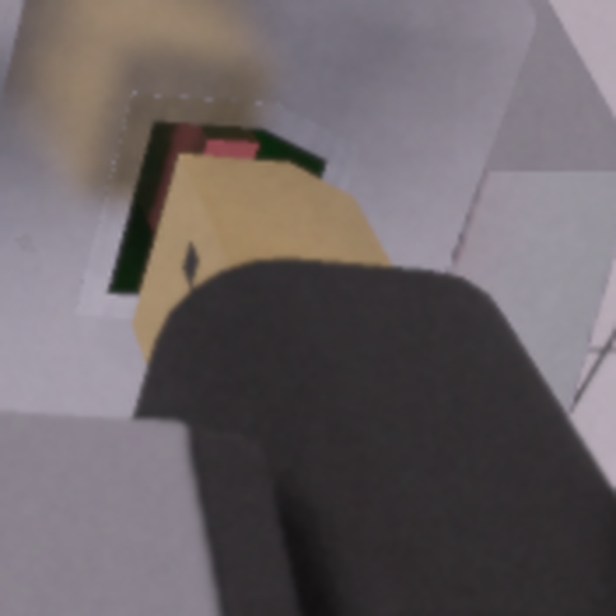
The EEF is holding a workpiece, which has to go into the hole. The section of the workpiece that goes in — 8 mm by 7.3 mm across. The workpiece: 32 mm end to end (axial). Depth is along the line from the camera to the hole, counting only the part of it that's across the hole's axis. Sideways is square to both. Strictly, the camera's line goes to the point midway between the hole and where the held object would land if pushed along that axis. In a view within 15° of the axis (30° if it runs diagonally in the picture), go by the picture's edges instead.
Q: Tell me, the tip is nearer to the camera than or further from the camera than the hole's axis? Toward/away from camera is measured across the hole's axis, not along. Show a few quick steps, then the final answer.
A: Tip at (242, 246), hole at (218, 215)
Gap along the axis ≈ 5.8 mm
Pushed straight in, it lands at (209, 185)
Its miss has a component of 30.7 px nearer to the camera
Scale that way ≈ 19.52 px/mm
Offset = 30.7 / 19.52 = 1.6 mm
Answer: nearer
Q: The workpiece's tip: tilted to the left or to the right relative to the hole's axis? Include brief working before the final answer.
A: Tip at (242, 246)
20 mm back along its center line: (364, 509)
If it were straight, that would be at (384, 510)
The difference has a component of 17.4 px to the left
At about 31.22 px/mm, that's 17.4 / 31.22 = 0.6 mm
Its back end leans asin(0.6 / 20) = 2° that way, so its tip points to the right
Answer: right
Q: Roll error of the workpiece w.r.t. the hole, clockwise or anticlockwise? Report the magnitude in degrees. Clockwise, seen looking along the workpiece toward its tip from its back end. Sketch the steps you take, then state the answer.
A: Across its tip, its midline runs from (153, 238) to (331, 253)
Matched to the hole, that would run from (153, 238) to (331, 253)
So it's rolled about 0°
Answer: 0°
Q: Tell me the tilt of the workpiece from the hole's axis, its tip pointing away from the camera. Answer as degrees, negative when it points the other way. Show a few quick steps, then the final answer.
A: If it were straight, the workpiece would be seen about 31° from end-on
It's seen about 30° from end-on
Its back end leans 31 - 30 = 1° nearer to the camera, so its tip points further from the camera
Answer: 1
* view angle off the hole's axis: 31°
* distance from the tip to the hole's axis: 1.6 mm
